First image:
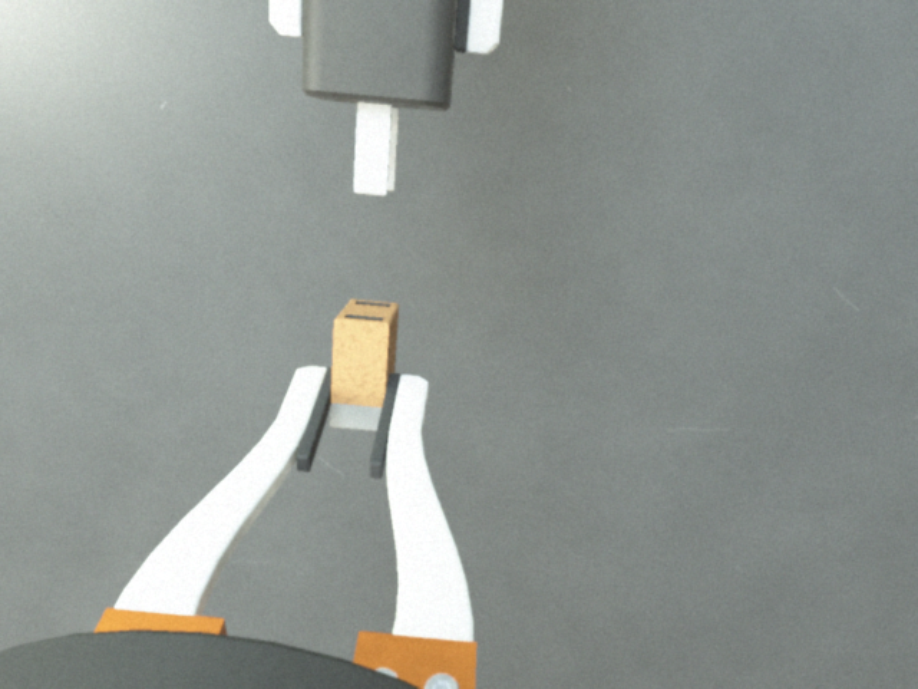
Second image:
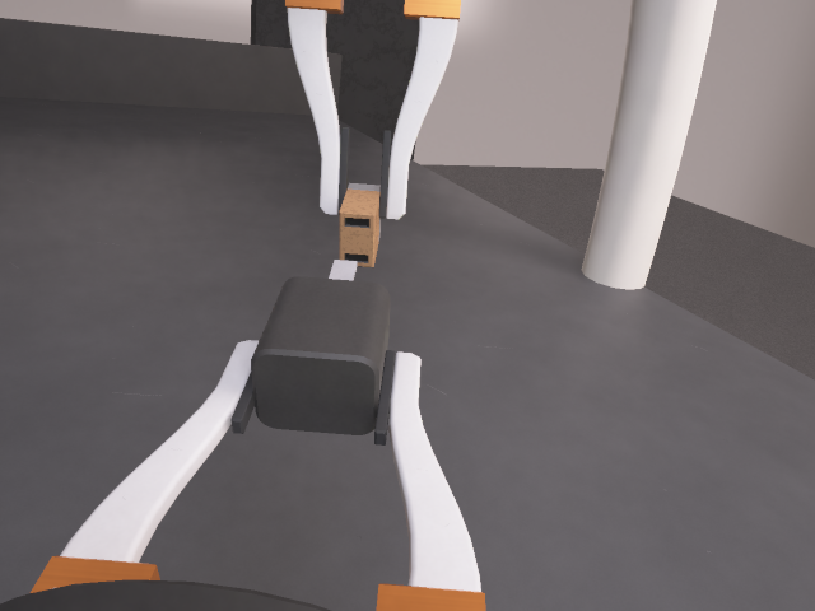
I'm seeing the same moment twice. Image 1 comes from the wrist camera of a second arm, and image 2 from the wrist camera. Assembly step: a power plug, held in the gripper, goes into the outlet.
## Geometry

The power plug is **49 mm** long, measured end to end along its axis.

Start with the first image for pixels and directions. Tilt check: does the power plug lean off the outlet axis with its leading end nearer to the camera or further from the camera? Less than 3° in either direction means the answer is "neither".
neither
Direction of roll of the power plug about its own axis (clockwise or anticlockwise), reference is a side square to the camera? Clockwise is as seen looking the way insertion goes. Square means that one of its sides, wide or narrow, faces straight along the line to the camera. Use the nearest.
Clockwise
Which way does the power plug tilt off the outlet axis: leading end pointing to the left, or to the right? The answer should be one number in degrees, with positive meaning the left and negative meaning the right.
0
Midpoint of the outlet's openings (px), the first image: (368, 310)
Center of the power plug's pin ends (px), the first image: (375, 192)
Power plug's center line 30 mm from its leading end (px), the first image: (383, 35)
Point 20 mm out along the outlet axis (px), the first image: (373, 217)
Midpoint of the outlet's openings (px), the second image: (356, 240)
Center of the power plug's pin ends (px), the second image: (345, 281)
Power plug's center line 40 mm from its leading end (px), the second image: (321, 371)
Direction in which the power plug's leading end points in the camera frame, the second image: [0.05, -0.55, 0.84]
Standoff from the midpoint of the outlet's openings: 25.2 mm
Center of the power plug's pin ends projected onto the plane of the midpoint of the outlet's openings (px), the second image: (356, 240)
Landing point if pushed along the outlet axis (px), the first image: (368, 310)
